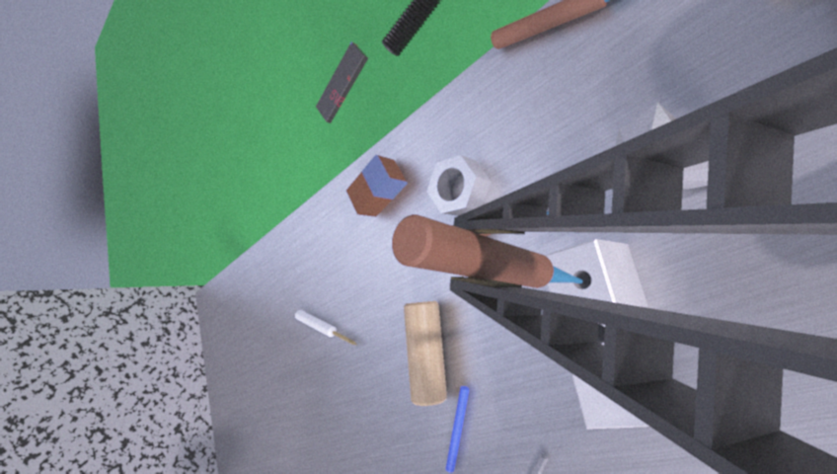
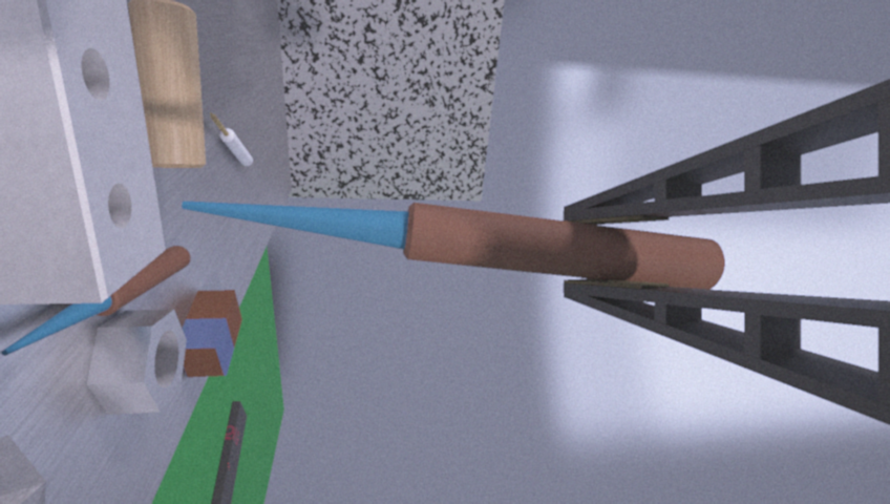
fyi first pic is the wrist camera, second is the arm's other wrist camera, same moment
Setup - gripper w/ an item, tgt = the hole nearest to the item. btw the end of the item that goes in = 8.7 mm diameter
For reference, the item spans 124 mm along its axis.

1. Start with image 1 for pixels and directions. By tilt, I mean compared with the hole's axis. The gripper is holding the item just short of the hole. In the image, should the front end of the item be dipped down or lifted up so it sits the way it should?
up
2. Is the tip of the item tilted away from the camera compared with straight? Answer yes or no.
yes
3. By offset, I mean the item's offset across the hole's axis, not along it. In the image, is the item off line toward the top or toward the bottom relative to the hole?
Toward the bottom
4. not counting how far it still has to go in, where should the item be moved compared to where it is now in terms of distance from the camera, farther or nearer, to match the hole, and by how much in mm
farther, 4.5 mm
